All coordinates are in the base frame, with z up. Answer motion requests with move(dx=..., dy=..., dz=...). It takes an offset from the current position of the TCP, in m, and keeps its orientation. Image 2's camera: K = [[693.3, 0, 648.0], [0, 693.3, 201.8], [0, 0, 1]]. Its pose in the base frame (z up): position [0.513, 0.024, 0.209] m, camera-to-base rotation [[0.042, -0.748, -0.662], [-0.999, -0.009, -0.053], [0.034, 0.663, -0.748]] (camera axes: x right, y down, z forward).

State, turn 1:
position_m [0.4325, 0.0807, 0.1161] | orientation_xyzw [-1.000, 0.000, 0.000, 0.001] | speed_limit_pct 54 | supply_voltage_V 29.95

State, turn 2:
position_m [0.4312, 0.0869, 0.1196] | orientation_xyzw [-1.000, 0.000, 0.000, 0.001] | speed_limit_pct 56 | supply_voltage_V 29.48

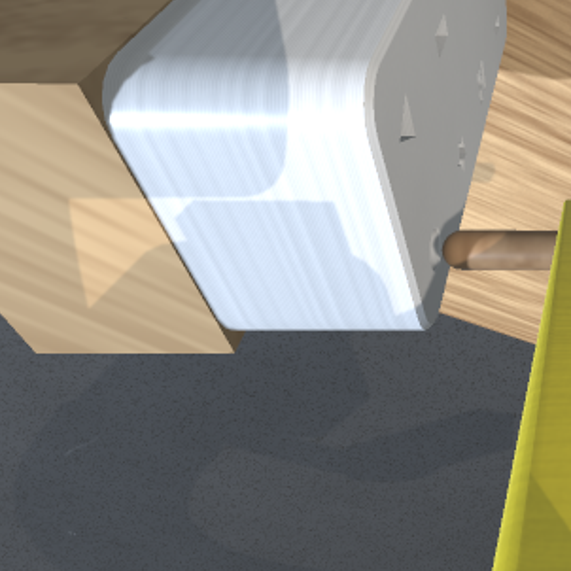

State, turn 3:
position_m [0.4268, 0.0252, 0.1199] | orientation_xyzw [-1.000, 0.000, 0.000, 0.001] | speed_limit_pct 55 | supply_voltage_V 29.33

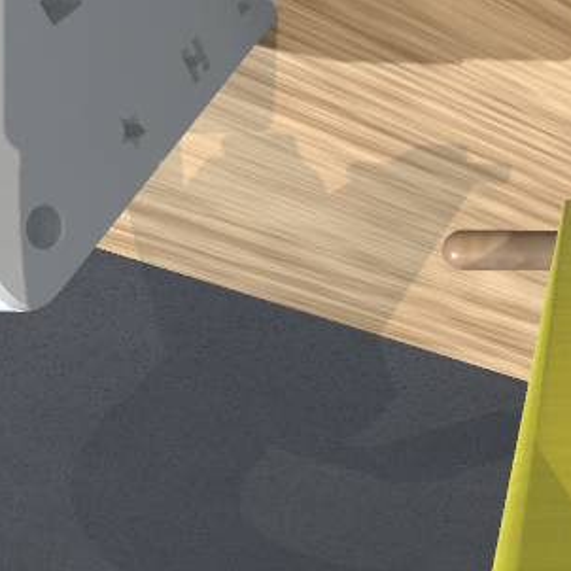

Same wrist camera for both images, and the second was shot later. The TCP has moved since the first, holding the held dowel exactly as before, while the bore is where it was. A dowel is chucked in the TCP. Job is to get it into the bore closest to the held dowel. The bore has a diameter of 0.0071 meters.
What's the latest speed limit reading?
55%
